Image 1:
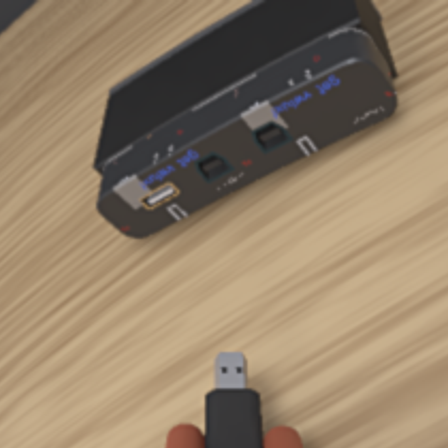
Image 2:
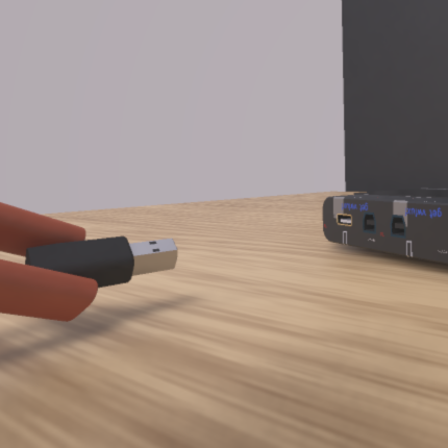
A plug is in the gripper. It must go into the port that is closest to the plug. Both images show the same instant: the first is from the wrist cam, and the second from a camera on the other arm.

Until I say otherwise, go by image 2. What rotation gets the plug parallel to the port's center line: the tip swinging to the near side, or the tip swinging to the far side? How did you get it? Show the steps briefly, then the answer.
If it were straight, the plug would be seen about 76° from end-on
It's seen about 73° from end-on
Its back end leans 76 - 73 = 3° to the near side, so its tip points to the far side
So: near side

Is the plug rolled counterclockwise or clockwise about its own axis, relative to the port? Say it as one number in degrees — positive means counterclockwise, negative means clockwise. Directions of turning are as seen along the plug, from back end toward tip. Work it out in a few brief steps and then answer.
Across its tip, its midline runs from (169, 243) to (177, 260)
Matched to the port, that would run from (169, 250) to (177, 253)
So it's rolled about 36° clockwise
So: -36

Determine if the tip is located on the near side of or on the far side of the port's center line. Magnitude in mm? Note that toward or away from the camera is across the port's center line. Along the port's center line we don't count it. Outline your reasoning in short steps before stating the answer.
Image 2: tip at (173, 252), port at (369, 222)
Image 1: tip at (230, 361), port at (212, 166)
Let g be the gap along the axis, d the offset away from image 2's camera, and s the offset downward in image 2
s ≈ 1.3 mm
In image 2 it looks 62.8 mm out along the axis: 0.82 g + 0.57 d = 62.8
In image 1 it looks 6.0 mm across the axis (right is positive): -0.69 d + 0.72 s = 6.0
Solving: g = 81.7 mm, d = -7.3 mm
So: near side, 7.3 mm

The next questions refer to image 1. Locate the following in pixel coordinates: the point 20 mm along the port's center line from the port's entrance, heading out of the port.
(211, 207)

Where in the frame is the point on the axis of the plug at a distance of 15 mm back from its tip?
(232, 411)

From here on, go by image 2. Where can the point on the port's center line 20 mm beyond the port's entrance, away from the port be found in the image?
(331, 227)

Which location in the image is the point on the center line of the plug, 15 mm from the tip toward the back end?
(115, 260)

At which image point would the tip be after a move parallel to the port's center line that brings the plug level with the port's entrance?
(378, 224)

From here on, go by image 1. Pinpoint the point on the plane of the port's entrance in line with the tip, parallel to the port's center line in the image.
(232, 156)

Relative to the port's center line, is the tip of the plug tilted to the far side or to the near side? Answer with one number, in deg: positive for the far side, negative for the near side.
2
